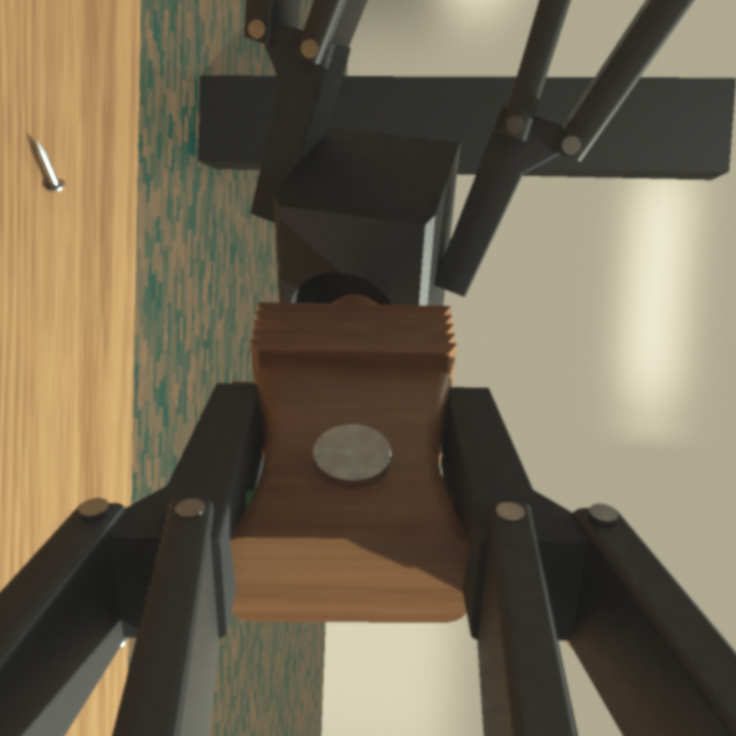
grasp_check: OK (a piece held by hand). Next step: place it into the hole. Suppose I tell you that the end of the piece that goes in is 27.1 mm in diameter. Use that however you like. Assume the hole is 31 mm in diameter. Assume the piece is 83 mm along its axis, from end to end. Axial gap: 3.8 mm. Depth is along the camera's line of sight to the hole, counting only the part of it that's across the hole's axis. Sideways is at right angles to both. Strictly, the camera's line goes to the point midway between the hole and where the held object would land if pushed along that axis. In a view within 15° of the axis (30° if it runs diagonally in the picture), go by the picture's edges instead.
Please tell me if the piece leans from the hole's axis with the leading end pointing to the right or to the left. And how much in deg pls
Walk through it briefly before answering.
Leading end at [354, 316]
50 mm back along its center line: [352, 451]
If it were straight, that would be at [298, 445]
The difference has a component of 51.1 px to the right
At about 4.66 px/mm, that's 51.1 / 4.66 = 11.0 mm
Its back end leans asin(11.0 / 50) = 13° that way, so its leading end points to the left
Final answer: left, 13 degrees

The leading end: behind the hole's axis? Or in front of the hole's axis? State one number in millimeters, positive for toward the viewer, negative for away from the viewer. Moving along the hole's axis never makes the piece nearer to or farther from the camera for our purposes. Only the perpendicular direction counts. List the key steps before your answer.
Leading end at [354, 316], hole at [343, 320]
Gap along the axis ≈ 3.8 mm
Pushed straight in, it lands at [357, 308]
Its miss has a component of 16.7 px toward the viewer
Scale that way ≈ 2.91 px/mm
Offset = 16.7 / 2.91 = 5.7 mm
Final answer: +5.7

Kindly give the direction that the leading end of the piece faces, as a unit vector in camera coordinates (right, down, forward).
[-0.01, -0.60, 0.80]
